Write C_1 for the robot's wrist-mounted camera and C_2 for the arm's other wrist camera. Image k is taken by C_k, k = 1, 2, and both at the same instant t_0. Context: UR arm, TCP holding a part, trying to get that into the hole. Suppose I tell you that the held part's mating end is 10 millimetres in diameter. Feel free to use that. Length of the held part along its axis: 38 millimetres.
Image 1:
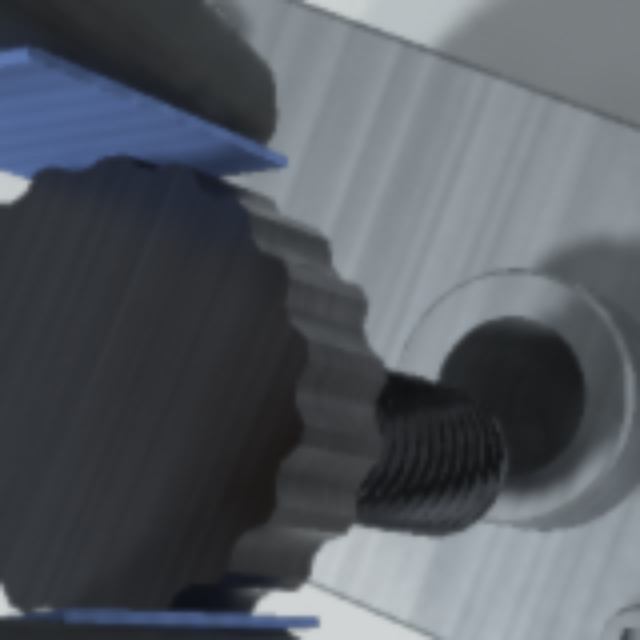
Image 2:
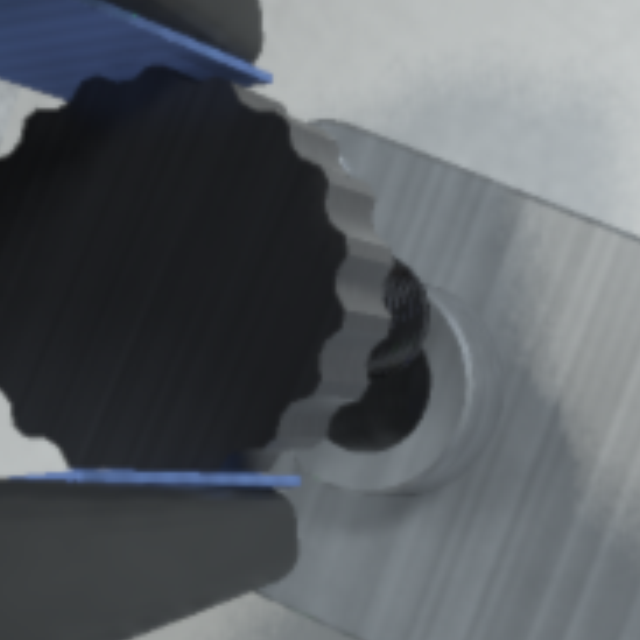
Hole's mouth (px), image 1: (509, 396)
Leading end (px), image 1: (442, 462)
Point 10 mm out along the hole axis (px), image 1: (452, 380)
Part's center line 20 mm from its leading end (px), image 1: (283, 428)
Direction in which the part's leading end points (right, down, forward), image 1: [0.35, 0.04, 0.94]
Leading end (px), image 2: (368, 316)
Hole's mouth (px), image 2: (366, 384)
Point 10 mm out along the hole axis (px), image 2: (311, 376)
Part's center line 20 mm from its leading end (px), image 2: (267, 297)
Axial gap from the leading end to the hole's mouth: 5.5 mm
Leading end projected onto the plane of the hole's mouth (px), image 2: (397, 321)
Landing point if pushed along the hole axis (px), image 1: (473, 468)

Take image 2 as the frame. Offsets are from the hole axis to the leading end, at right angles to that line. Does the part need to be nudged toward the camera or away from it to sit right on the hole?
Away from it

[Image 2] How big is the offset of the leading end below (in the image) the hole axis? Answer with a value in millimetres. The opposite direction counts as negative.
-5.1

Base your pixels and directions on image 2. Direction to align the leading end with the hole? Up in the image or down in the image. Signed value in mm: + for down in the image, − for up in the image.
+5.1

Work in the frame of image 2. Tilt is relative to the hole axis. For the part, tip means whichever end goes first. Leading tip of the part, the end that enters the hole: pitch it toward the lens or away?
Toward the lens

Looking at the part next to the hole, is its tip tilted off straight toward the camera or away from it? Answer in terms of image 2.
Its tip is tilted off away from the camera.
